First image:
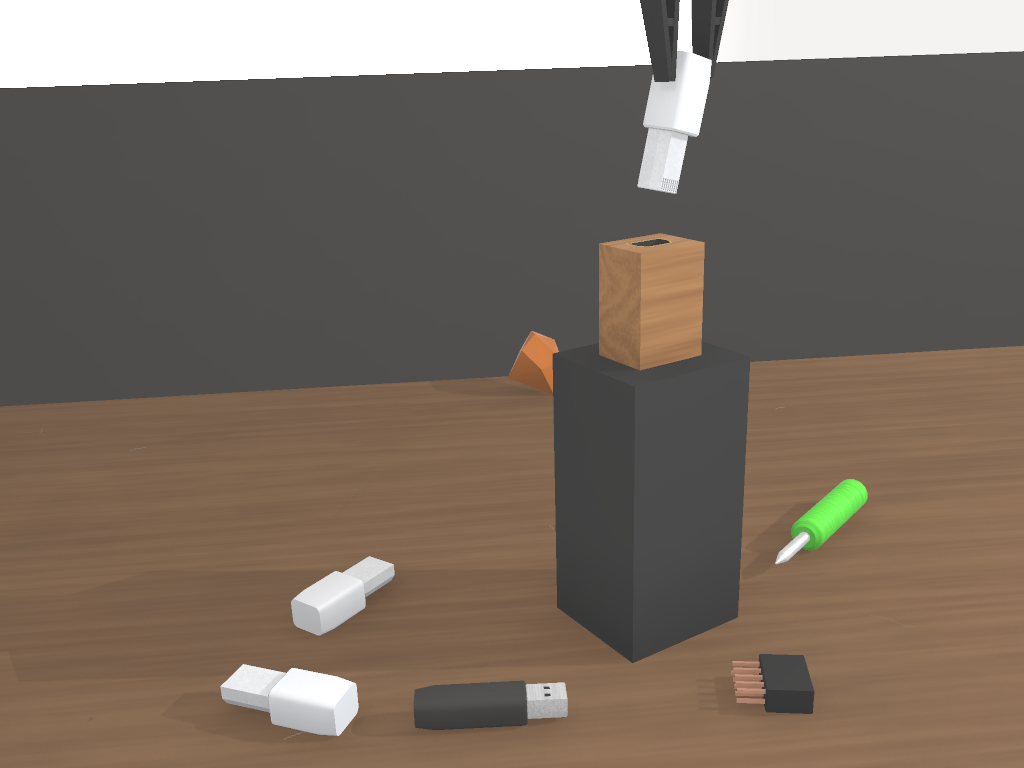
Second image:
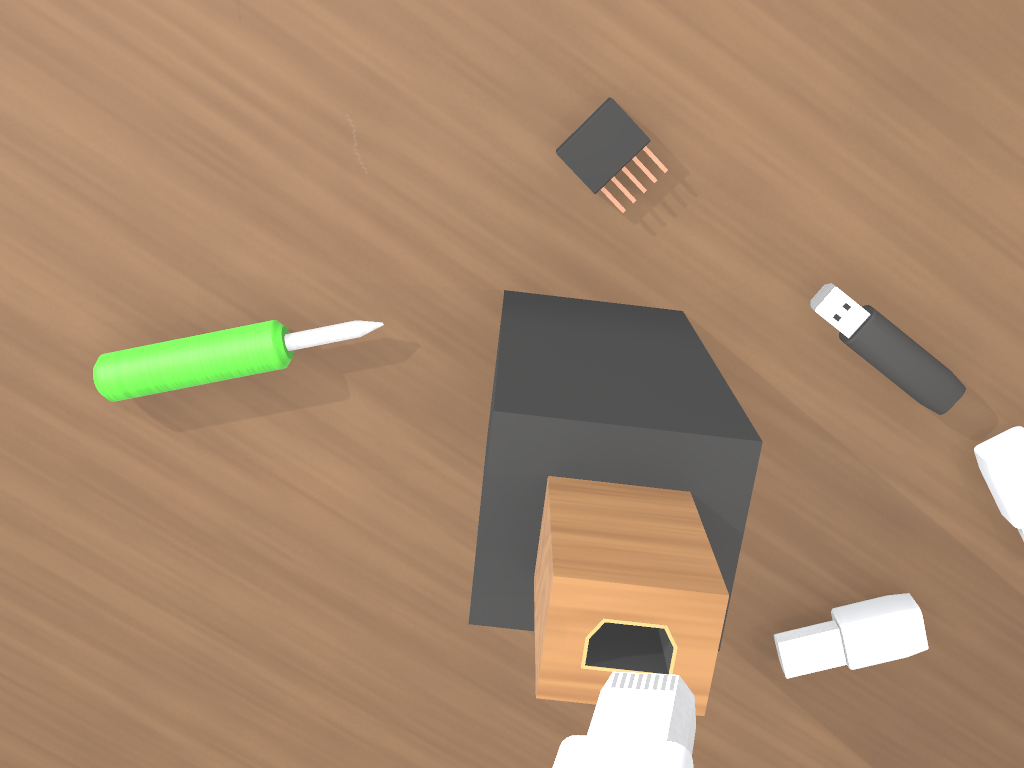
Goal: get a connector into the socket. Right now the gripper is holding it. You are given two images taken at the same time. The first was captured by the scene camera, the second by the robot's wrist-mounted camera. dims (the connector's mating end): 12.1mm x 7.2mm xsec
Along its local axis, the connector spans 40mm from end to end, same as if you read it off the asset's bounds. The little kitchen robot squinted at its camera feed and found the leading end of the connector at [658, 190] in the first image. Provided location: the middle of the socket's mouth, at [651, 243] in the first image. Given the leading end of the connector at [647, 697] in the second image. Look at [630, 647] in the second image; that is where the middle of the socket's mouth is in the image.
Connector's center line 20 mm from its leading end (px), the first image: [672, 123]
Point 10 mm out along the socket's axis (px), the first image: [652, 210]
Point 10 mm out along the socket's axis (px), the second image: [637, 688]
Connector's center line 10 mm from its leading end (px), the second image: [637, 742]
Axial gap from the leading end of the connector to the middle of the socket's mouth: 16.4 mm
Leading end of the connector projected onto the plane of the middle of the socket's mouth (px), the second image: [634, 629]
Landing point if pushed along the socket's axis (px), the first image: [657, 244]

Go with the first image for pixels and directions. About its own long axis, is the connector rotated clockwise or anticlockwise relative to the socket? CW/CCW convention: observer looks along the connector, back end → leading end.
Anticlockwise

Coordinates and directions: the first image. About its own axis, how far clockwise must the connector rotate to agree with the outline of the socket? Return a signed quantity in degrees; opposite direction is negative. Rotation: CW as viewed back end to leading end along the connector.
+12.4

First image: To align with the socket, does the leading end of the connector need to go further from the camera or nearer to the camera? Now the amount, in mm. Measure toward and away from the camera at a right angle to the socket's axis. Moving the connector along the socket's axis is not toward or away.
2.4 mm further

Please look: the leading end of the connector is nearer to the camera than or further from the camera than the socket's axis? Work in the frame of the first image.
Nearer

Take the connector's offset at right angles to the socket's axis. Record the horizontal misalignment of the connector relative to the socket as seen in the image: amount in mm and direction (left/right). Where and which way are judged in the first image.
1.9 mm right

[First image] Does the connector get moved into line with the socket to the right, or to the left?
left

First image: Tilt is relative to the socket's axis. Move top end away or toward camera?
toward

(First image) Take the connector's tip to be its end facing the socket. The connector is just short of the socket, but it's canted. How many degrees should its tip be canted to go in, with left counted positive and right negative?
-10.7°

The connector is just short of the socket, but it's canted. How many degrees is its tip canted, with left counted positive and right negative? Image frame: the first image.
+10.7°

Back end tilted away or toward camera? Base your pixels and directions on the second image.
toward
